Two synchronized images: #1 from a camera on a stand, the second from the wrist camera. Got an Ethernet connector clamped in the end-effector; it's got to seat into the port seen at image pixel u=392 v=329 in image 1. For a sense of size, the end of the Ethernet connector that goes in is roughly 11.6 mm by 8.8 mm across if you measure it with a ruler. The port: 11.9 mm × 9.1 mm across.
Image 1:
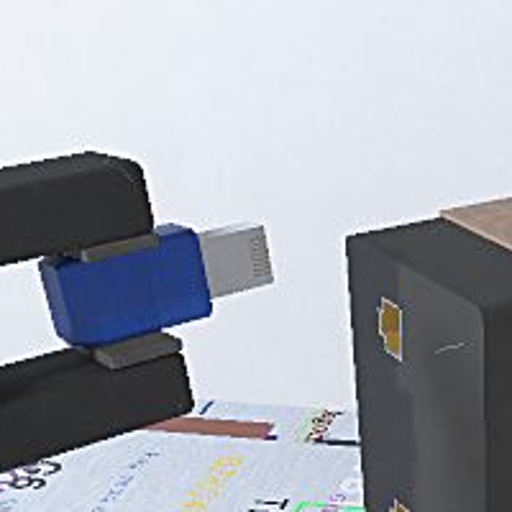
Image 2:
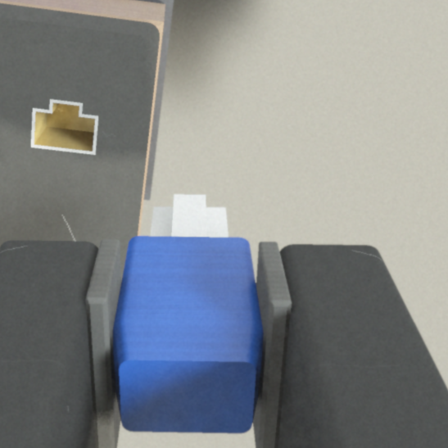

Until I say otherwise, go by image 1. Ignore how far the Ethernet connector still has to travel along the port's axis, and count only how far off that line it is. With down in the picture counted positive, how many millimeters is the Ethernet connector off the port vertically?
-21.6 mm
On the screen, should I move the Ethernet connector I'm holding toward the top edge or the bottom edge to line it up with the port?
bottom
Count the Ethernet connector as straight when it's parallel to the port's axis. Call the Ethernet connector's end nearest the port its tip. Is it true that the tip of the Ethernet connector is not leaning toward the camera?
Yes
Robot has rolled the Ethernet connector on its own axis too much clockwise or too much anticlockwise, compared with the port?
anticlockwise
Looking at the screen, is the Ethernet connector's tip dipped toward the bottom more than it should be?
No
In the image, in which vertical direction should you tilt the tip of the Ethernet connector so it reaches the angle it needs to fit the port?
Down
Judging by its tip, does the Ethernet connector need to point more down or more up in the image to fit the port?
down
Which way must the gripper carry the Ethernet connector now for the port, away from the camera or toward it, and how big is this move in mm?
Away from the camera, 13.7 mm.
